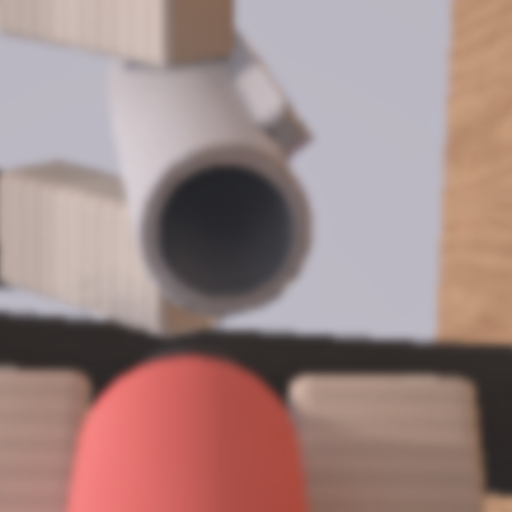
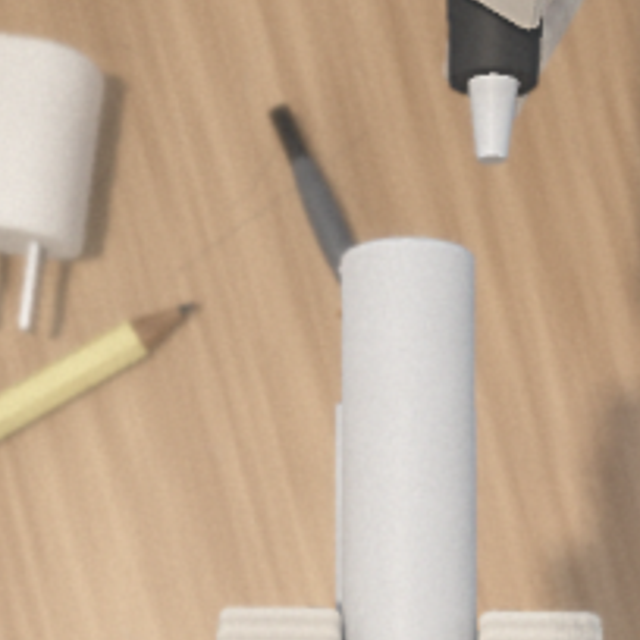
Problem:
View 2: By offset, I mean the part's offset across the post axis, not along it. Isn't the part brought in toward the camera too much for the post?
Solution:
No

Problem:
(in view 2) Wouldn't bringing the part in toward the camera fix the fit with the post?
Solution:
Yes

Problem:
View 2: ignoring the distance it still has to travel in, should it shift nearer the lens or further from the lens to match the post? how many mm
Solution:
nearer the lens, 1.9 mm

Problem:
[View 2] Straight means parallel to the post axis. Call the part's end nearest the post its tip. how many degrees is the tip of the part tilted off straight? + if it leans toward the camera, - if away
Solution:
-4°

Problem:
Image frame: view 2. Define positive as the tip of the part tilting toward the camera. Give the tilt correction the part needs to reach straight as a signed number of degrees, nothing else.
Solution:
4

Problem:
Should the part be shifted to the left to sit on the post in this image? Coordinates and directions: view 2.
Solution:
No
